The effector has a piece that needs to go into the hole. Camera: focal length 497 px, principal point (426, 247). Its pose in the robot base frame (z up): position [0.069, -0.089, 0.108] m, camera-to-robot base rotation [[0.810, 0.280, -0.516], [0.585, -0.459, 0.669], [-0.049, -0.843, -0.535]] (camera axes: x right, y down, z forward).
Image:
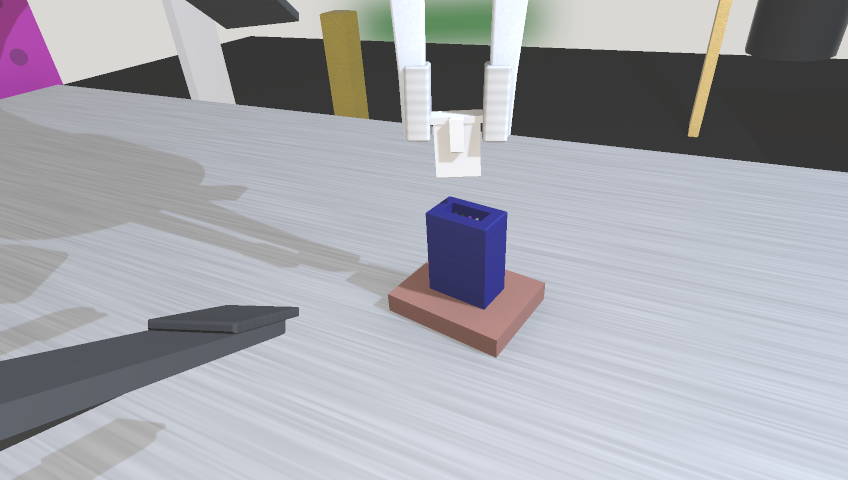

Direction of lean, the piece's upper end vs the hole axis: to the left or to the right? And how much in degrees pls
left, 1°
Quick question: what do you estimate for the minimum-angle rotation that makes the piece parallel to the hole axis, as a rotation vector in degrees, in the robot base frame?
[-1, 1, 0]
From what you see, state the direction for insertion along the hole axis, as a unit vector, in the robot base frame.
[0.00, 0.00, -1.00]
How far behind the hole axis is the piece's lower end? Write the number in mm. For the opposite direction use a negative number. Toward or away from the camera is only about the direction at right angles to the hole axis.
3.6
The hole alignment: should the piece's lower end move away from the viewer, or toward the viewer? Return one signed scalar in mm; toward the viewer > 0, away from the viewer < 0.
3.6
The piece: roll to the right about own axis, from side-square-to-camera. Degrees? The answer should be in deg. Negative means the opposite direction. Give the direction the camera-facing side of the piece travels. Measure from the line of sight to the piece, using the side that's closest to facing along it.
-2
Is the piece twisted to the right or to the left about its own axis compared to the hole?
right
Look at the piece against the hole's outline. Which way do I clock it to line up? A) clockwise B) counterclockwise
A
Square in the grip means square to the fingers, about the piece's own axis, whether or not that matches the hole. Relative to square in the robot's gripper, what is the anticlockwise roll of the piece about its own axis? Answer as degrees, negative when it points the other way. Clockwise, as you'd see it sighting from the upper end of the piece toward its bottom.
0
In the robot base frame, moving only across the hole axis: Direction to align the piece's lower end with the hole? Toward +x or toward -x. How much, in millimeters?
+x, 3.7 mm
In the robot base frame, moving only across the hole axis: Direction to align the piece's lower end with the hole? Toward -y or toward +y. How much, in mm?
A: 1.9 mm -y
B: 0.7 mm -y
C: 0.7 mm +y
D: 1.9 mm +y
A
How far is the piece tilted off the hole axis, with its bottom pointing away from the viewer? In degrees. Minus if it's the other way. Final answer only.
1
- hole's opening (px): (466, 211)
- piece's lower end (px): (458, 174)
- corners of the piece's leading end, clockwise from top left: (437, 171), (480, 170), (480, 177), (436, 178)
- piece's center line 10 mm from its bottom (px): (457, 142)
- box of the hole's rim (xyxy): [442, 202, 490, 221]
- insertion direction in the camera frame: [0.05, 0.84, 0.54]
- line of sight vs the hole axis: 62°
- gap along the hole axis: 10.7 mm
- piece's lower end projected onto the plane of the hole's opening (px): (459, 206)
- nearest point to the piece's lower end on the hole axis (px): (466, 179)
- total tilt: 1°
